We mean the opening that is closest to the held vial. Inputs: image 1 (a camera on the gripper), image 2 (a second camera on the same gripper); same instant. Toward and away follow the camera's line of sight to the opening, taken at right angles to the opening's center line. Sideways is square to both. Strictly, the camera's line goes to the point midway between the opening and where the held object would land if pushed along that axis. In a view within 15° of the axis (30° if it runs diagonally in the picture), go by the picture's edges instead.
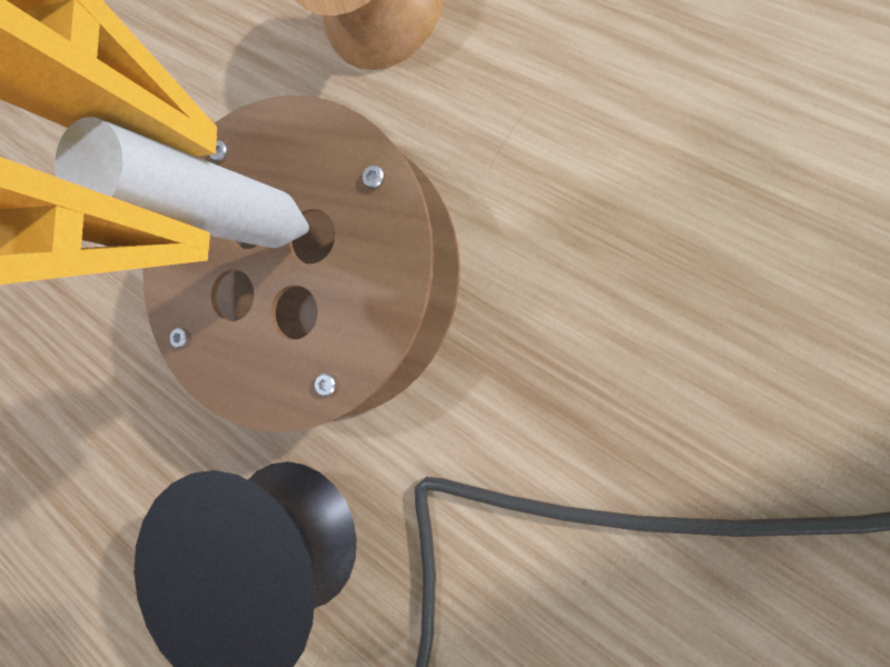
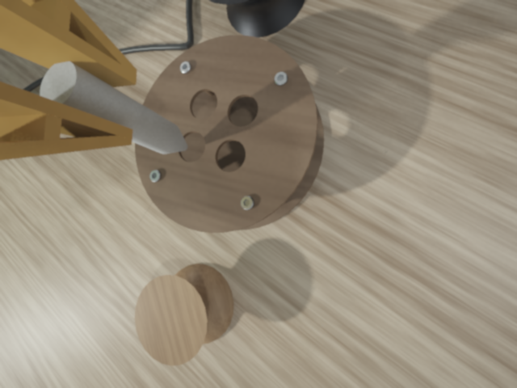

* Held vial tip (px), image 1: (303, 227)
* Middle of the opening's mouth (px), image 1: (310, 236)
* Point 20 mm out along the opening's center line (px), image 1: (250, 214)
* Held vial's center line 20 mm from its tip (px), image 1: (239, 208)
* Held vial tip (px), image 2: (184, 147)
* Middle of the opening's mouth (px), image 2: (191, 146)
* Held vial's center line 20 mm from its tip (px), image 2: (146, 128)
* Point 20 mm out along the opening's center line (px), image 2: (156, 131)
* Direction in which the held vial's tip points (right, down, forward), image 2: [0.32, 0.16, 0.93]
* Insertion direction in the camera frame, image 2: [0.31, 0.11, 0.94]
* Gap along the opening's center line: 3.8 mm
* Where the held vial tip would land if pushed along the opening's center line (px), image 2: (190, 149)
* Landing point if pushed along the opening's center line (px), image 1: (312, 231)

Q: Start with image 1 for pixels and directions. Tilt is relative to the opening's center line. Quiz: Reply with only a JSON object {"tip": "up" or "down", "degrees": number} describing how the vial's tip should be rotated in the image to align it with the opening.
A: {"tip": "down", "degrees": 2.9}

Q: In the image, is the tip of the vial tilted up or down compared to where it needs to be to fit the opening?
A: up

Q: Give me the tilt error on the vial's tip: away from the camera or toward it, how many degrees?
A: Away from the camera, 1.9°

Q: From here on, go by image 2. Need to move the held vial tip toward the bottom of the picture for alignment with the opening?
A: No
